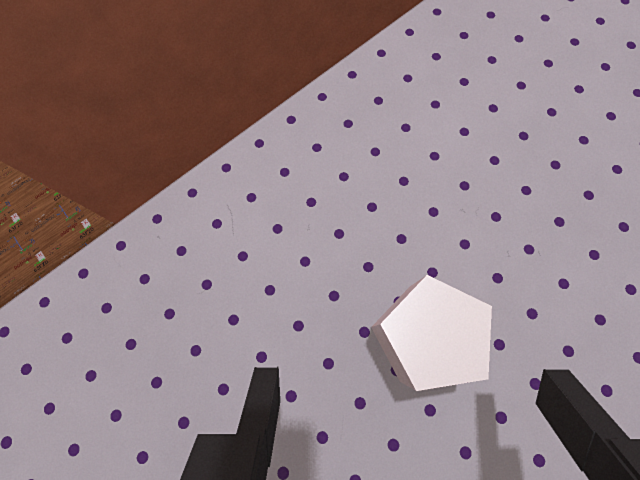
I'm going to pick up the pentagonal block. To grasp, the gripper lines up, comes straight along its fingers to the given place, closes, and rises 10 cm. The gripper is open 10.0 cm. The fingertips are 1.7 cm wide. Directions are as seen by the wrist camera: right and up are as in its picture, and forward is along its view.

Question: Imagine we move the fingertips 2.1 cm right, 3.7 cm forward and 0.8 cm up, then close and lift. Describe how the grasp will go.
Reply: It's held firmly, and lifts cleanly.

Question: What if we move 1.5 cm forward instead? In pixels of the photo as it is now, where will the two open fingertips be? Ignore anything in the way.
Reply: (283, 371) and (519, 373)

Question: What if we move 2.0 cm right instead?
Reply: (331, 384) and (592, 386)

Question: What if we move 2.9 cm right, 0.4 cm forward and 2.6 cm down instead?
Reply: (353, 445) and (606, 448)

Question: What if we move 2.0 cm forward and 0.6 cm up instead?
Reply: (284, 354) and (512, 355)
